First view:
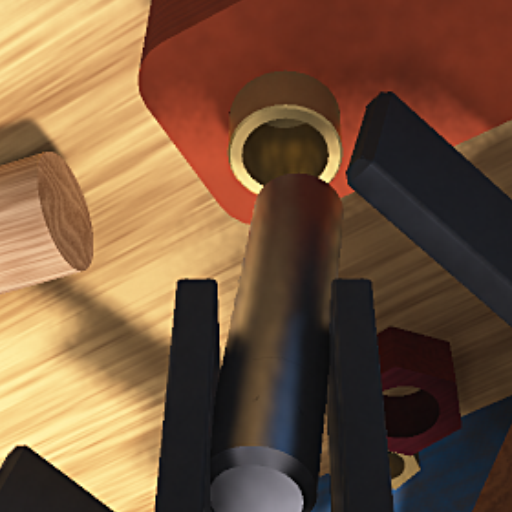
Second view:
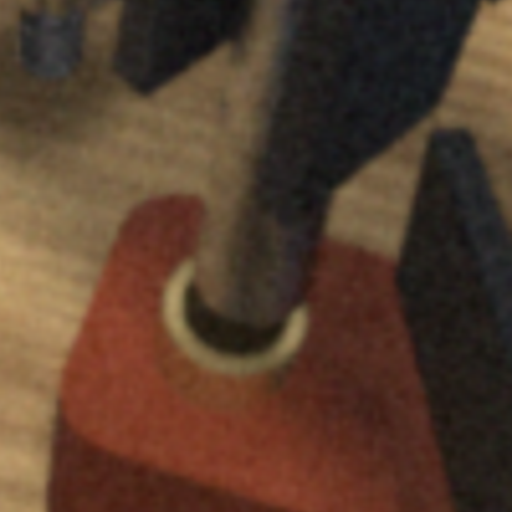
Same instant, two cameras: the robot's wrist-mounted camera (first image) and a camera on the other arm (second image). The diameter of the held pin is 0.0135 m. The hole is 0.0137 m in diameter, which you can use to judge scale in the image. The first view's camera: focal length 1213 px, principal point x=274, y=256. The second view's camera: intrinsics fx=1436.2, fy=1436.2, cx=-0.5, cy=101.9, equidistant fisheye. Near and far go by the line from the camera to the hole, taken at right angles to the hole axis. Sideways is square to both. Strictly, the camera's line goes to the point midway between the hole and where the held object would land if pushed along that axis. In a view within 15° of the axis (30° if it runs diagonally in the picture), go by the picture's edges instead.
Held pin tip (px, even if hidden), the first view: x=299, y=206
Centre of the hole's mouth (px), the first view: x=285, y=155
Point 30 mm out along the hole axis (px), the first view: x=286, y=277
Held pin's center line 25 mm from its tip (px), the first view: x=284, y=306
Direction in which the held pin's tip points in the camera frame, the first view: [0.10, -0.57, 0.81]
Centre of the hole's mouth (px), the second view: x=236, y=308
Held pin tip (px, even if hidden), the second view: x=250, y=284
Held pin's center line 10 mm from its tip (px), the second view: x=262, y=228
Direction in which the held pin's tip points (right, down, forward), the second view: [0.00, 0.70, 0.71]
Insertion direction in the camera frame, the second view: [-0.02, 0.62, 0.79]
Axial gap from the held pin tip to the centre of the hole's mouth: 10.6 mm
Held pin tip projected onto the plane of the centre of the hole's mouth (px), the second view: x=235, y=329
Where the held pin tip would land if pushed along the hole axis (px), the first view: x=298, y=166
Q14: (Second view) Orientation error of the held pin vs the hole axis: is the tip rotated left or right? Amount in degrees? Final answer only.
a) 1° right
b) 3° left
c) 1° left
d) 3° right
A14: d
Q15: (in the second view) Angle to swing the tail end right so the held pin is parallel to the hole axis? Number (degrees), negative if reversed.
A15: +3
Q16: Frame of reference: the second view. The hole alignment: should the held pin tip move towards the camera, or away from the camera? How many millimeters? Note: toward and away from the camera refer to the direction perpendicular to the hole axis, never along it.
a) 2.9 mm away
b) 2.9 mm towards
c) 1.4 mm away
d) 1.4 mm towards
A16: a
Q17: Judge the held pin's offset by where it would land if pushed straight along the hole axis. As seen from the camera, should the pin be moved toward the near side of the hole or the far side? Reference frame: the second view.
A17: far
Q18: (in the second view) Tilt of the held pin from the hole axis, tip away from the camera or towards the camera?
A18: Towards
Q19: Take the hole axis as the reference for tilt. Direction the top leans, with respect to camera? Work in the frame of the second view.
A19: Away from the camera.
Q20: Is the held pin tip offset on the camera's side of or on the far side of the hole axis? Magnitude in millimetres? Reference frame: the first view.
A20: 2.2 mm to the far side
